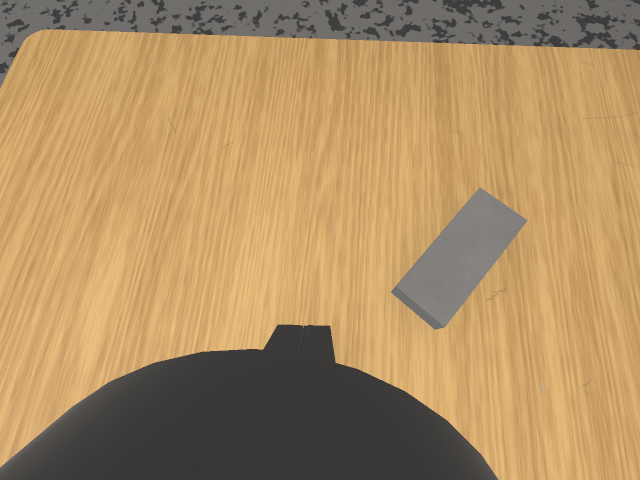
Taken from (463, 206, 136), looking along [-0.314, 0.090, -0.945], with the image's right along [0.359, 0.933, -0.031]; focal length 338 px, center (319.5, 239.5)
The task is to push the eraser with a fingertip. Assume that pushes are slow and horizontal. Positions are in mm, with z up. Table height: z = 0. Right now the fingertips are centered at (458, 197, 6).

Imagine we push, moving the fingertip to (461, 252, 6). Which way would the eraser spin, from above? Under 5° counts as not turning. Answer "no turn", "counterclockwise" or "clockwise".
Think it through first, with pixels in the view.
The push goes from (303, 353) to (442, 305).
In the view, it goes mostly right.
The center of mass is at (458, 256).
The push's line passes below the center of mass.
Pushing right, below the center of mass, turns it counterclockwise.
Answer: counterclockwise
